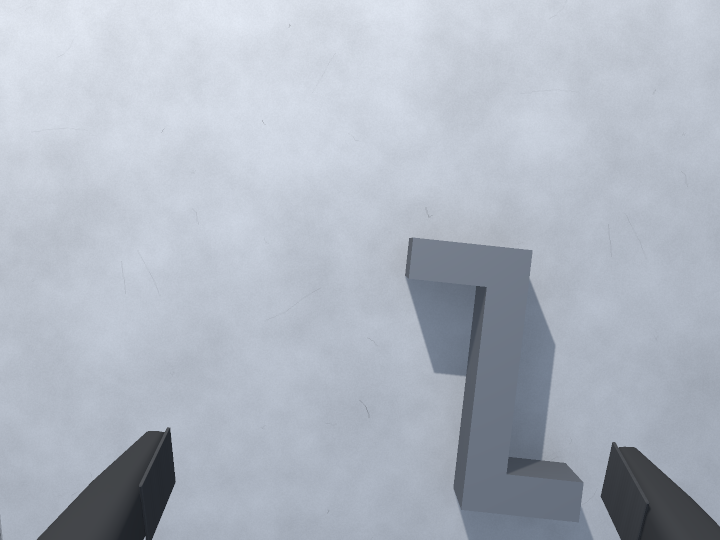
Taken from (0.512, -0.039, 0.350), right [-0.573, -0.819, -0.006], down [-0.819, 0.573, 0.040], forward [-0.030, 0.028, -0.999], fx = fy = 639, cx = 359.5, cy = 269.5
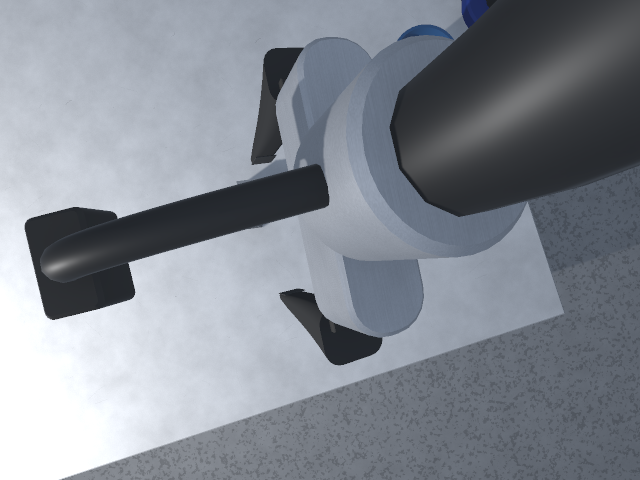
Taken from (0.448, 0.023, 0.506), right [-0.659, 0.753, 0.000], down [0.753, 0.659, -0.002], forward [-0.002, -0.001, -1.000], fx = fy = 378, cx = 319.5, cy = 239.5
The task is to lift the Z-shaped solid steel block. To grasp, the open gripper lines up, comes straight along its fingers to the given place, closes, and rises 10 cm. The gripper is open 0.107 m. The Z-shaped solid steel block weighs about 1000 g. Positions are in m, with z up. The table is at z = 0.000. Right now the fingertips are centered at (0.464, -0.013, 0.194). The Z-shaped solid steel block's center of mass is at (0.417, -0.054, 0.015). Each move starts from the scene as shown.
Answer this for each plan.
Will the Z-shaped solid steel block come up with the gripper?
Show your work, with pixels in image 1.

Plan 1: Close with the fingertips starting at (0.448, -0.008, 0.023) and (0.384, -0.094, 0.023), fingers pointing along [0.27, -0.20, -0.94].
Open fingertips: (386, 378) and (594, 385)
Their height above the table: 0.023 m
Way in: clear.
The fingers overlap it by 0.010 m from their tips.
Width at the pads: 0.021 m
Once gripped, the pads press on it head-on.
Weight: about 1000 g
Center of mass: (490, 375)
The pads can hold that.
Answer: Yes.

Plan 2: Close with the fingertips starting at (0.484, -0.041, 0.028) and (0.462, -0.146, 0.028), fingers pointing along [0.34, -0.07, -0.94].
Open fingertips: (400, 286) and (596, 202)
Their height above the table: 0.028 m
Way in: clear.
The fingers overlap it by 0.004 m from their tips.
They meet a corner or a slope.
That's too steep for friction to hold.
Answer: No.

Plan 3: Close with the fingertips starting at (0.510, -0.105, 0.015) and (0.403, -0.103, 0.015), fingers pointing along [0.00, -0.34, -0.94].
Open fingertips: (469, 175) and (583, 343)
Their height above the table: 0.015 m
Way in: clear.
The fingers overlap it by 0.019 m from their tips.
They meet a corner or a slope.
That's too steep for friction to hold.
Answer: No.
